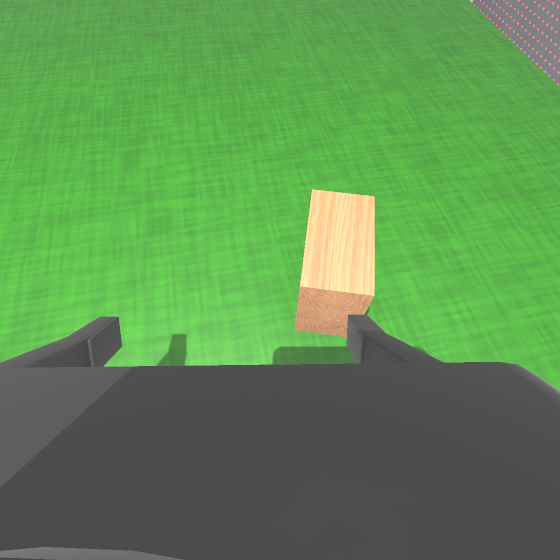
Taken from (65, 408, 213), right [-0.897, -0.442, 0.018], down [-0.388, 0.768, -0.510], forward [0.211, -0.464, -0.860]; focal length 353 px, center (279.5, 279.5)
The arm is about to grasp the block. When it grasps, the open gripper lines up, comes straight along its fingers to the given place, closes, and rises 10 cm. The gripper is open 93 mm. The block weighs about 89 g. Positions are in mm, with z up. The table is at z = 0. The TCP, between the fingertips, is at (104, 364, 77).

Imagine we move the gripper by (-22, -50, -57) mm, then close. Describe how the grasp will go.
It's held firmly, and lifts cleanly.
